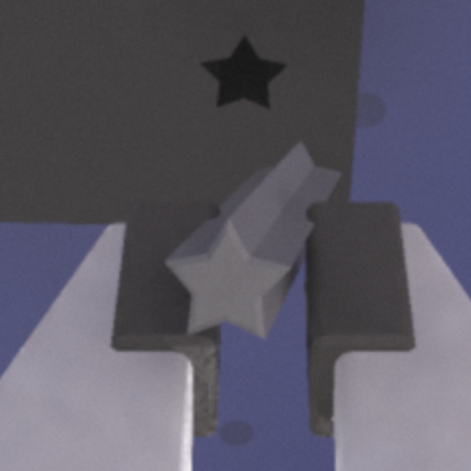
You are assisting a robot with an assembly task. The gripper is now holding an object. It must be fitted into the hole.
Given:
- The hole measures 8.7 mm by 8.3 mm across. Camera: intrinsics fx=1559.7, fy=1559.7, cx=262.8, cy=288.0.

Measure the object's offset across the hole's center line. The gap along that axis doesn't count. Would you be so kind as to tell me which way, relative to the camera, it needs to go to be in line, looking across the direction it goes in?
Toward the camera
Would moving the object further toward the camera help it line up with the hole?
Yes
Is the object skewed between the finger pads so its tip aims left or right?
Right
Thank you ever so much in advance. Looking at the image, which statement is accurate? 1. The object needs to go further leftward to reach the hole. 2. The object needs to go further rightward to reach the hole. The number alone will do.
1
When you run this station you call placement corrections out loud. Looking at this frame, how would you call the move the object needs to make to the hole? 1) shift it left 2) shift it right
1
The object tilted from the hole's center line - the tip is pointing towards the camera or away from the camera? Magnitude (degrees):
Away, 27°
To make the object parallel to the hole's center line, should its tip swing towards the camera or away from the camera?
Towards
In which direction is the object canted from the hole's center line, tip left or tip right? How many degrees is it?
Right, 6°
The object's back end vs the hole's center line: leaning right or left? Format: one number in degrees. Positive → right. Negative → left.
-6
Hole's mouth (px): (243, 76)
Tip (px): (299, 184)
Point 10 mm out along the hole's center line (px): (242, 129)
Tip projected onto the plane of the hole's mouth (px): (296, 90)
